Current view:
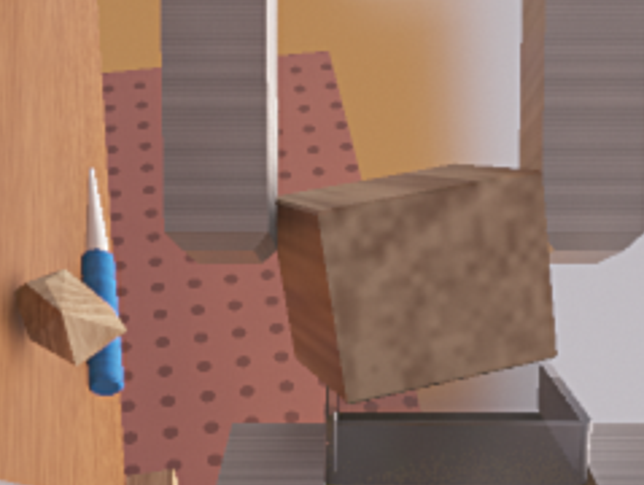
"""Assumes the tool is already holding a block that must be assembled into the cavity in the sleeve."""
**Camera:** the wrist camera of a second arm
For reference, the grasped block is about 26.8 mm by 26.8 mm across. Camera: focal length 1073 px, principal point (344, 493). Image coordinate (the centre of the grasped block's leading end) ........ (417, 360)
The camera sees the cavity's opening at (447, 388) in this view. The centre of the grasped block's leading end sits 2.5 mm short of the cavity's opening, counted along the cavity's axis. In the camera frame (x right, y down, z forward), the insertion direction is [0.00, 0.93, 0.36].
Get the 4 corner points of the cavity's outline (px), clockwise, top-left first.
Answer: (337, 361), (539, 361), (581, 421), (335, 421)
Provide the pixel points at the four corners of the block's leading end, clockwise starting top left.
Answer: (299, 361), (472, 323), (553, 358), (350, 404)
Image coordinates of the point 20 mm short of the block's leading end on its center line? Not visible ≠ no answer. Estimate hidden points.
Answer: (397, 203)
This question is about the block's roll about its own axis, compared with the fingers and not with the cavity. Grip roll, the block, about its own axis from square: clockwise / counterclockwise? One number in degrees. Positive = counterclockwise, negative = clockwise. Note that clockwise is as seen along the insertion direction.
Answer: 16
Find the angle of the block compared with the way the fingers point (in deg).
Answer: 18°
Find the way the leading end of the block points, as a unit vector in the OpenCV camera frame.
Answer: [0.15, 0.92, 0.35]
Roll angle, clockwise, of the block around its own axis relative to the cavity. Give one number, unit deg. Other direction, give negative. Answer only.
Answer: -16
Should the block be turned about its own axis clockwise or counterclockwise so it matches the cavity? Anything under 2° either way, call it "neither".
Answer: Clockwise
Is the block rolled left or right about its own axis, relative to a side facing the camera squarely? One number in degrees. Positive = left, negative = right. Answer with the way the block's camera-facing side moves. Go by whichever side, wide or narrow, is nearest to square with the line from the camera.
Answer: -18
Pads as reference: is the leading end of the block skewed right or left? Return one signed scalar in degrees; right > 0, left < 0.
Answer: 9
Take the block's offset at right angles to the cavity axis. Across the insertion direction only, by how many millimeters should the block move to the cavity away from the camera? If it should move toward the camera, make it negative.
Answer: -4 mm
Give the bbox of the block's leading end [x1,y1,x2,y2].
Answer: [299, 323, 553, 404]
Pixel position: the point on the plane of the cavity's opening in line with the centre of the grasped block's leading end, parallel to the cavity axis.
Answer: (417, 378)
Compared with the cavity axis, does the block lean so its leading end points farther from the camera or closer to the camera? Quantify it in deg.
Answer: Farther, 1°
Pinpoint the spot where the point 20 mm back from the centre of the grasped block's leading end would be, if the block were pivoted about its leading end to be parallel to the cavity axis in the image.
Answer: (421, 201)
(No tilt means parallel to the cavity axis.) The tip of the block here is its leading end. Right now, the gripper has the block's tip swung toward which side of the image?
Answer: Right
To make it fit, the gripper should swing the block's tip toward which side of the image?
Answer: Left
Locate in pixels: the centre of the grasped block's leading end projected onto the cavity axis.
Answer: (448, 369)
